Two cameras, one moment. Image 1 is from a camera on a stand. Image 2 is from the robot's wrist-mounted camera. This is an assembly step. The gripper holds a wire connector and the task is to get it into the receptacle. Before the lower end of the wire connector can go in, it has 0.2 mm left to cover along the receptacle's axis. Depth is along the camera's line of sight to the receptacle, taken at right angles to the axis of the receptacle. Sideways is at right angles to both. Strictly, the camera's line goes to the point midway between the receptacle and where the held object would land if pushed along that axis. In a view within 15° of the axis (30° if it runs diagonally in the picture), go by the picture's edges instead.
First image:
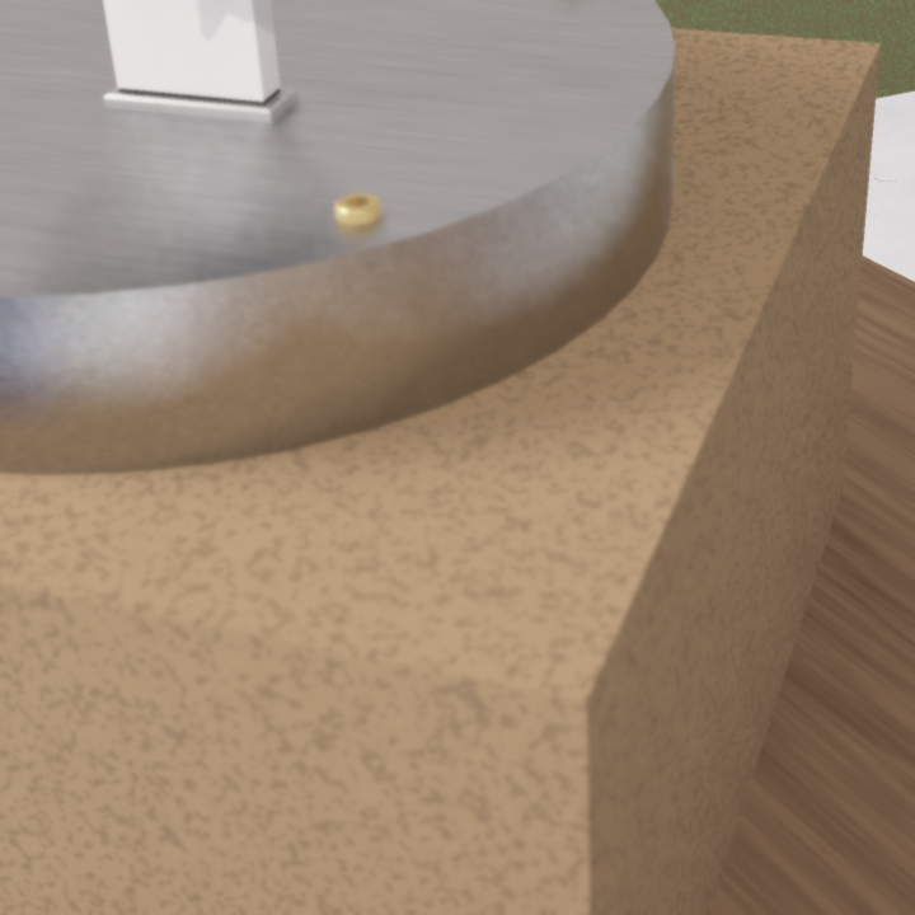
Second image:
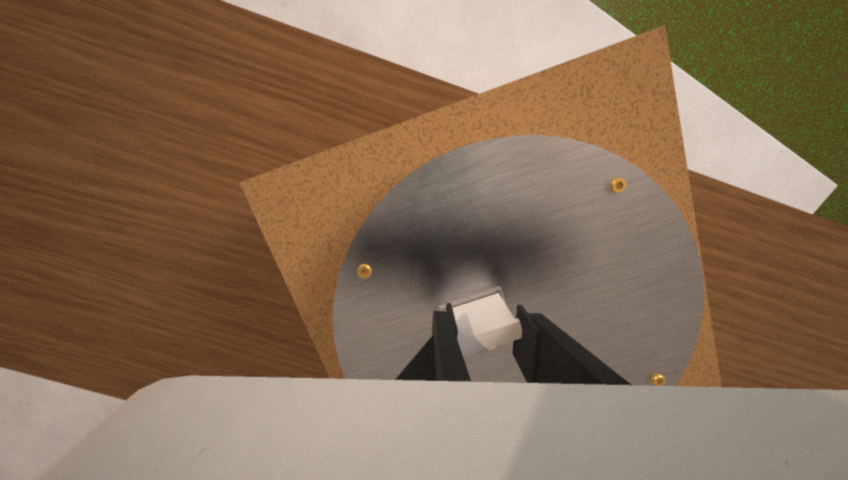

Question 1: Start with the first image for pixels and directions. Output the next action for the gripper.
It's lined up and straight, so slide it straight in.
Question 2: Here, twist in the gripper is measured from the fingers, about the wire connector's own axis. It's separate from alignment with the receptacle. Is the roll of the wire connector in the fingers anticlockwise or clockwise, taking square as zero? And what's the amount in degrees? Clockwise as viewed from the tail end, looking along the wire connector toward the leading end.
anticlockwise, 21 deg
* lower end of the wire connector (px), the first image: (198, 89)
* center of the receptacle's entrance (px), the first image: (199, 90)
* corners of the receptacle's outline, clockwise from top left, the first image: (117, 91), (136, 77), (282, 90), (264, 105)
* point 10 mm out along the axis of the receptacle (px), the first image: (187, 7)
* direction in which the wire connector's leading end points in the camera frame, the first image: [0.05, 0.83, 0.55]
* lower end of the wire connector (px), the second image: (472, 307)
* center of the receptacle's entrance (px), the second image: (472, 307)
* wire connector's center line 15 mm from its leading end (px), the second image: (481, 327)
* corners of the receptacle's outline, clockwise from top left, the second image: (443, 309), (498, 291), (502, 304), (447, 321)
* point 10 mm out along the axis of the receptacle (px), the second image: (478, 320)
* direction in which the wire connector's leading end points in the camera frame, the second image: [0.00, -0.24, 0.97]
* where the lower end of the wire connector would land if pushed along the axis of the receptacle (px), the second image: (472, 306)
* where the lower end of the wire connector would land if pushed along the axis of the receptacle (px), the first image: (199, 90)
